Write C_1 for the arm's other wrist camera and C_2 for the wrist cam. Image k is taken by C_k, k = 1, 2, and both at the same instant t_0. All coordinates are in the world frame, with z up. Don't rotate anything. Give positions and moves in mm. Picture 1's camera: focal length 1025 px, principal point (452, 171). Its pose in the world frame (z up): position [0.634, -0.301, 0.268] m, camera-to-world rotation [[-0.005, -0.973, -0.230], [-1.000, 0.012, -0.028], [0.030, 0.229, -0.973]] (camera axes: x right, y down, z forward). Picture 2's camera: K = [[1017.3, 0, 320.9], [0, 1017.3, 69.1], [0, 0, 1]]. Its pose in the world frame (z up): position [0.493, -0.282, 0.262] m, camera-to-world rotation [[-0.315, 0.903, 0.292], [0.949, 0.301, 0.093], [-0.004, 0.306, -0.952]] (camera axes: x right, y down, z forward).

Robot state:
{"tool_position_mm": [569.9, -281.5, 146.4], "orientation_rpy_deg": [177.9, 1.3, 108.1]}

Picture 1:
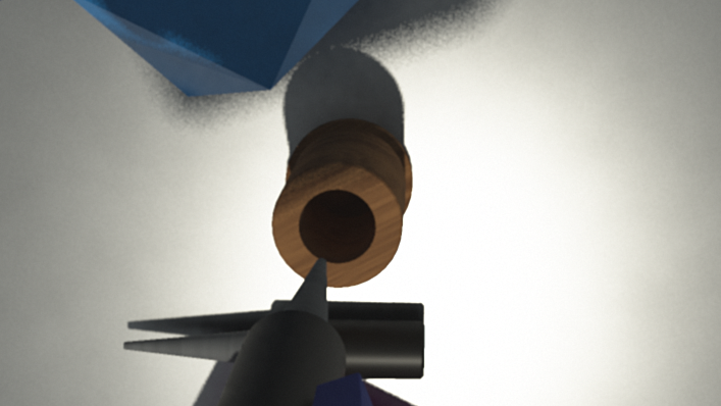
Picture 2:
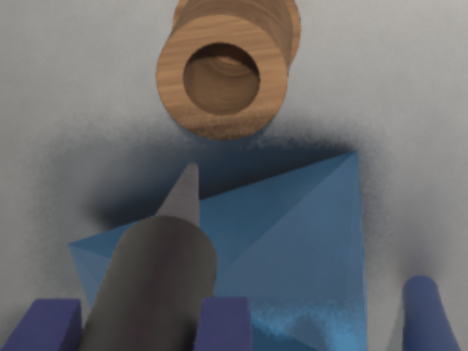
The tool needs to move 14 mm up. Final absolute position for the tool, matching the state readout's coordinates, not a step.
[569.9, -281.5, 160.4]
